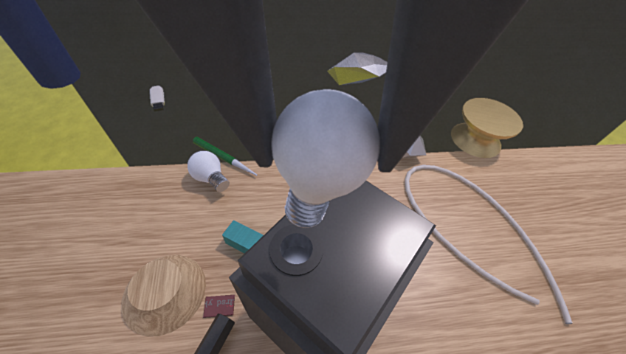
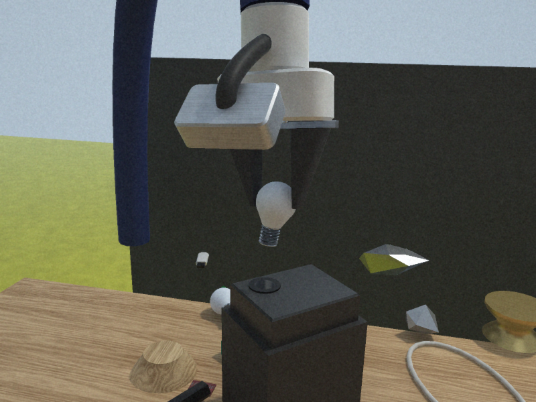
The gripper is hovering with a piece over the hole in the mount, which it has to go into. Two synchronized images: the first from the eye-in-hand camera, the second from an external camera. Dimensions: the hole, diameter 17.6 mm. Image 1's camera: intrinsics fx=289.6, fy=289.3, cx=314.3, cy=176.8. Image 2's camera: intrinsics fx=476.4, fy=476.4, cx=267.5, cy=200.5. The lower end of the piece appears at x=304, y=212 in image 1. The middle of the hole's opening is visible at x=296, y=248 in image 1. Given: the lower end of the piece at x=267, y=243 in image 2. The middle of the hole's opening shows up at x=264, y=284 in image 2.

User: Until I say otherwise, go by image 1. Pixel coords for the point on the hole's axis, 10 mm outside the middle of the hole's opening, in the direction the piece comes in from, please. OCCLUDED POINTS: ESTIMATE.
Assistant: x=296, y=239

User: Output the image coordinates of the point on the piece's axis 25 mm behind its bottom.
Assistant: x=316, y=171

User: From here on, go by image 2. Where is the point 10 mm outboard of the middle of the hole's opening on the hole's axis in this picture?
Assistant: x=264, y=274

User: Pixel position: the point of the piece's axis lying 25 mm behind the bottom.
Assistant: x=273, y=216

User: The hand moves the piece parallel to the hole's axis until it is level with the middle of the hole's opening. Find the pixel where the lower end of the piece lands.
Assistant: x=266, y=285

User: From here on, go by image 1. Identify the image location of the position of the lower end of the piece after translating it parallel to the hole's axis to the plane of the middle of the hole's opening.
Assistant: x=301, y=251

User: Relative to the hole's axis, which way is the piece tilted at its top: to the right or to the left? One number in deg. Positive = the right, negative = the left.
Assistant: 8.5

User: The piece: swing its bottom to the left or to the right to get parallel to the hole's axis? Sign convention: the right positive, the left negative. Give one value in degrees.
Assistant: 8.5

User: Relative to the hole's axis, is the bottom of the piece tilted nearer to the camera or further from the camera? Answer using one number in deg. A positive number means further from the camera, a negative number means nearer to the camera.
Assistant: -5.8

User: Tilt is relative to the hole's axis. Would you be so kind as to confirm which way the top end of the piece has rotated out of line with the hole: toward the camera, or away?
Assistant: Away

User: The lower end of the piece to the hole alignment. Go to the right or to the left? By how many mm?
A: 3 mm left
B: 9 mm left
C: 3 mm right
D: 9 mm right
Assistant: A

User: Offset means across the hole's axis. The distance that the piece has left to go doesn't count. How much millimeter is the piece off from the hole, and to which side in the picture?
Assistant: 3 mm to the right

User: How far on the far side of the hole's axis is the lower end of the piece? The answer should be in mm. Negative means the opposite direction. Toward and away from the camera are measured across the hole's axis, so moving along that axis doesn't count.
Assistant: -2

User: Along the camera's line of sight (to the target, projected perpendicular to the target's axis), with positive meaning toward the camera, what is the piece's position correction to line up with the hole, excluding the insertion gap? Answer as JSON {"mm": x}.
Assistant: {"mm": -2}

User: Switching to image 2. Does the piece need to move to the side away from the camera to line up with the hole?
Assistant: Yes
